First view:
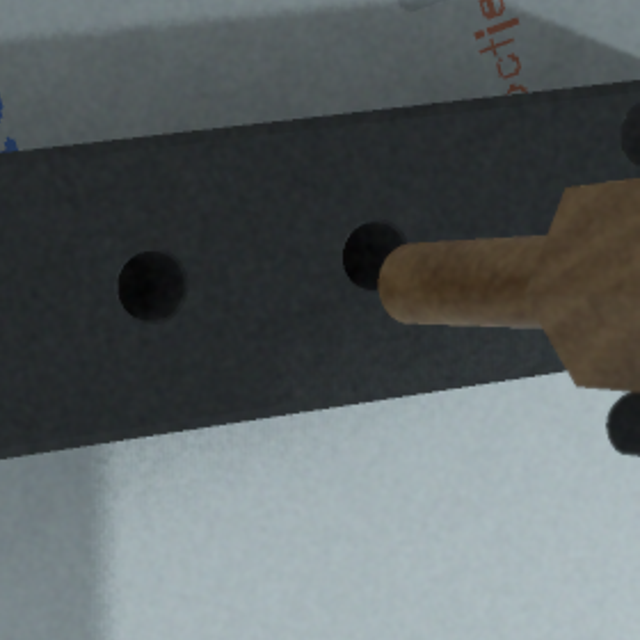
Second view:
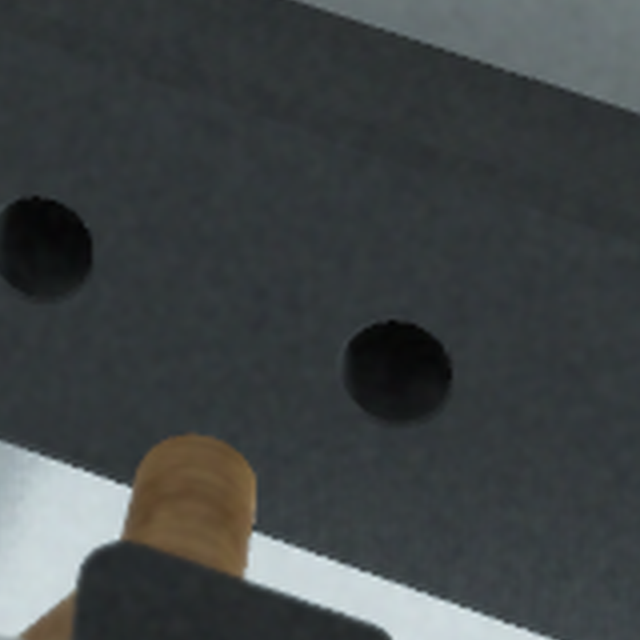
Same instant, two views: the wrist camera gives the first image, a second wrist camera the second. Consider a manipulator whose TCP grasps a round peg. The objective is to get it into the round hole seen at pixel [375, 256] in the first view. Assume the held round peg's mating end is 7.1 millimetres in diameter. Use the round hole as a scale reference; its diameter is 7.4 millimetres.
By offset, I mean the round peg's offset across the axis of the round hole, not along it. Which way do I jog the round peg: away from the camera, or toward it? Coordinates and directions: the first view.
away
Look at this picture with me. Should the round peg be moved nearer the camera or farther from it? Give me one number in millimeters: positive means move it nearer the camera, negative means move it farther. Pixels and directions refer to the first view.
-9.0 mm
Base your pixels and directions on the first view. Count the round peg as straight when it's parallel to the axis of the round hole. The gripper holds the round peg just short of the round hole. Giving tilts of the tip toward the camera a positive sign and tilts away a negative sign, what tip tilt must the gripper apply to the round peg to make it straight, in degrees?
-6.8°
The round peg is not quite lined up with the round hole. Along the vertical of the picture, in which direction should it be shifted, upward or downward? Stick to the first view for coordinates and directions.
Upward
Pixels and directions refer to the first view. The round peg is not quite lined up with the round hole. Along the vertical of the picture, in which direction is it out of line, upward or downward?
Downward
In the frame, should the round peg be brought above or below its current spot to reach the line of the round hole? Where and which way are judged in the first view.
Above
